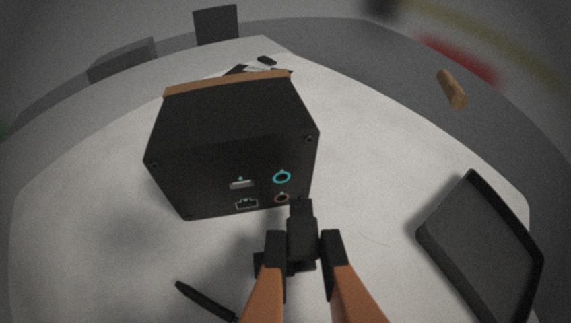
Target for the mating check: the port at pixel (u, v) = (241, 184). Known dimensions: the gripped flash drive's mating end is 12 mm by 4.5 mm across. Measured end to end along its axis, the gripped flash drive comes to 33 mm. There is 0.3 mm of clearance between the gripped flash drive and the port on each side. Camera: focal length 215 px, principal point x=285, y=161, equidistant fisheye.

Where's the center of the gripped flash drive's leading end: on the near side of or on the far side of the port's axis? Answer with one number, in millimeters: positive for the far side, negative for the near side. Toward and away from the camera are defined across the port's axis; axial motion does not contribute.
+11
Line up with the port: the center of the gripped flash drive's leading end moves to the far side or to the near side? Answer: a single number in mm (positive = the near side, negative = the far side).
+11
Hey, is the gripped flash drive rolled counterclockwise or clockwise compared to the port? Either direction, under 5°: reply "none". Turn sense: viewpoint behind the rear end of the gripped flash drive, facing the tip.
none
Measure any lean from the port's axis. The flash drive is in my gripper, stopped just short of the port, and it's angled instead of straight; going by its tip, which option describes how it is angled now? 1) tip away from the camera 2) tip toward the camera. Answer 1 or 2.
1
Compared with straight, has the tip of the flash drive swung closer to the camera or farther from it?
farther
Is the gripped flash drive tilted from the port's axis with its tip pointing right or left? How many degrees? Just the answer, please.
Right, 13°
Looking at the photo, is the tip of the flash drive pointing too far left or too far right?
It's pointing too far right.
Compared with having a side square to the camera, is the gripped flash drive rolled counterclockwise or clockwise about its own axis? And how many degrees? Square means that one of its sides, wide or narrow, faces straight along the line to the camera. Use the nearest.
Clockwise, 5°
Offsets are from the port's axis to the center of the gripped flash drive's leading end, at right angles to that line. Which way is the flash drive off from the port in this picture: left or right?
right
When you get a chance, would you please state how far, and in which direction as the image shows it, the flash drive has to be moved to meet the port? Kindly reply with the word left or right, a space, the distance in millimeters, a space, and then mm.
left 28 mm
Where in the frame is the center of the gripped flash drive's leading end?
x=300, y=200
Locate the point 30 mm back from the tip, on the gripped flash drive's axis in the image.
x=303, y=252
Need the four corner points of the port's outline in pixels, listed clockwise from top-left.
x=229, y=183, x=253, y=179, x=254, y=185, x=230, y=189
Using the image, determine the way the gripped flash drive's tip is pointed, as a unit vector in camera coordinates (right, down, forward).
[0.00, -0.67, 0.75]
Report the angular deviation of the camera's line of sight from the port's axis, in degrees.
53°
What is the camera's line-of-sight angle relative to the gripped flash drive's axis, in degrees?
52°
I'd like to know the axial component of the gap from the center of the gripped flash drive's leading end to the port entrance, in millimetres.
11 mm
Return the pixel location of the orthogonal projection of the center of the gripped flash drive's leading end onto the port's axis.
x=244, y=203
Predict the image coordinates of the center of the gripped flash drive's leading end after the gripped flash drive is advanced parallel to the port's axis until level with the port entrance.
x=294, y=183
